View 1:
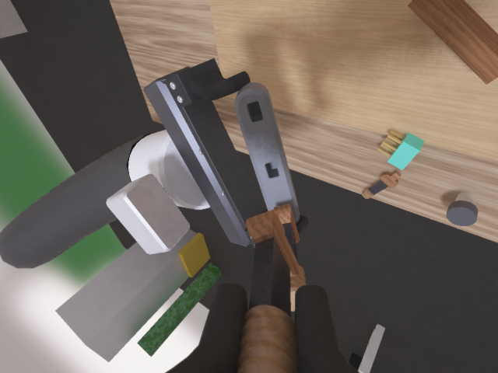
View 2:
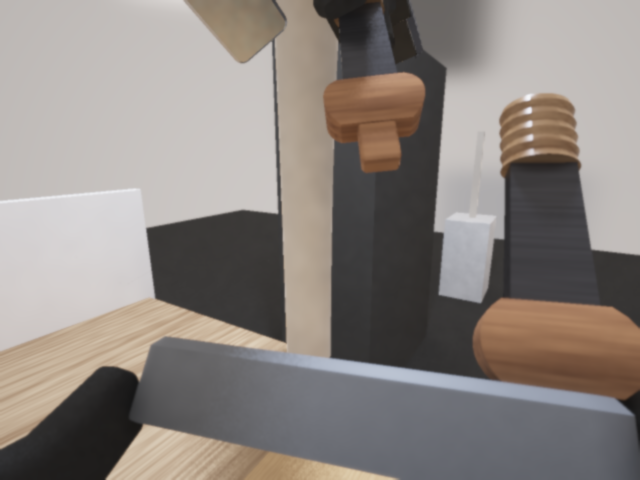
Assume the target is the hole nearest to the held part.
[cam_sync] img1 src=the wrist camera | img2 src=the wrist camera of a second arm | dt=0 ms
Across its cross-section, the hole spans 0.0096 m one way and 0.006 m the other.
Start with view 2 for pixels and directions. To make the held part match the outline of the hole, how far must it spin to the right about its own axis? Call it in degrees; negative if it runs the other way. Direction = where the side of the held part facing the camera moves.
-9
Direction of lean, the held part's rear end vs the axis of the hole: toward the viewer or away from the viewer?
away
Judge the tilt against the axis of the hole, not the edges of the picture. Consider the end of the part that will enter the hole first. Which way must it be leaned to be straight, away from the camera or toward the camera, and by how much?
Away from the camera, 2°
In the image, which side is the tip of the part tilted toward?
Right
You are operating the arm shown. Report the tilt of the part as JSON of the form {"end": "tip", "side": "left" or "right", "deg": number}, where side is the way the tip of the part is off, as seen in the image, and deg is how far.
{"end": "tip", "side": "right", "deg": 12}
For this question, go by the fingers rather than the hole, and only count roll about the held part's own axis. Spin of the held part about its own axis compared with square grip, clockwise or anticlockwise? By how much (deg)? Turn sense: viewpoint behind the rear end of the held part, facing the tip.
anticlockwise, 22°
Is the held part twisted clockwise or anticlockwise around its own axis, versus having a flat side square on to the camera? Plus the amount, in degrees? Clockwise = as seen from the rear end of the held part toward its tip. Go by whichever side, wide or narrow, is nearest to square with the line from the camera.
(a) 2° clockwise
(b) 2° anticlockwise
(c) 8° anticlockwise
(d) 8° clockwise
c
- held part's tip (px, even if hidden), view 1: [274, 222]
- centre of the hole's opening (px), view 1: [272, 170]
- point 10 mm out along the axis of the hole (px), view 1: [272, 179]
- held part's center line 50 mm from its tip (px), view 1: [270, 313]
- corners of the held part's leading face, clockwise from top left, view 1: [264, 216], [276, 212], [284, 228], [272, 232]
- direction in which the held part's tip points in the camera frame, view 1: [0.08, -0.35, 0.93]
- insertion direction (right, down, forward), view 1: [0.02, -0.54, 0.84]
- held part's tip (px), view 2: [381, 165]
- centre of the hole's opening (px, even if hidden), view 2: [360, 364]
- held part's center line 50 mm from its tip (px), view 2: [360, 25]
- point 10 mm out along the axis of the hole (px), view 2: [365, 313]
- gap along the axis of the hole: 46 mm
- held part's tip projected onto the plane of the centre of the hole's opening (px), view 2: [360, 364]
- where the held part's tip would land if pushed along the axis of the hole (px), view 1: [272, 170]
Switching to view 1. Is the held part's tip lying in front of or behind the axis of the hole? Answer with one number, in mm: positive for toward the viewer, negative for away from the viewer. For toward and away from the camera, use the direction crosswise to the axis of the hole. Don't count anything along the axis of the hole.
0
